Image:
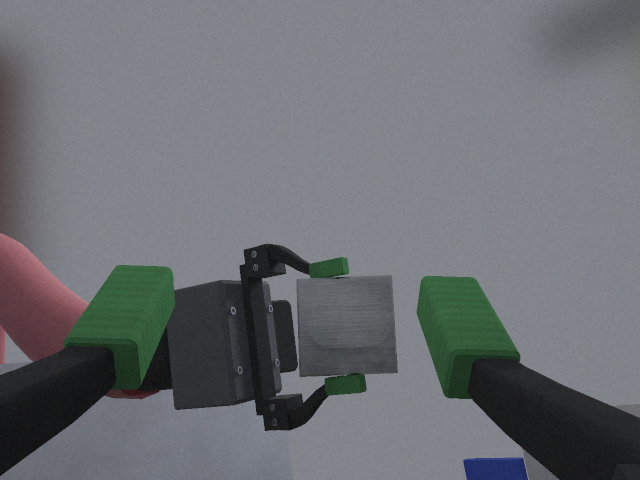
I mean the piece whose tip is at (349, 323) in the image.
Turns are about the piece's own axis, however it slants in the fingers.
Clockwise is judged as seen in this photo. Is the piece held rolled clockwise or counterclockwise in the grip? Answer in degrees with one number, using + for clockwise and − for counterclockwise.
6
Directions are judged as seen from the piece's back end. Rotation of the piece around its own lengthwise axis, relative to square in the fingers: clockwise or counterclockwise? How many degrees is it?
Counterclockwise, 6°
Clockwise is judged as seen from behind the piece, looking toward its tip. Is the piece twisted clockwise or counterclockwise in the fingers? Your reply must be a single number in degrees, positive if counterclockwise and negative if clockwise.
6
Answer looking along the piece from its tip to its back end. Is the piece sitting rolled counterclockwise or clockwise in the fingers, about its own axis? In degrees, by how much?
Clockwise, 6°
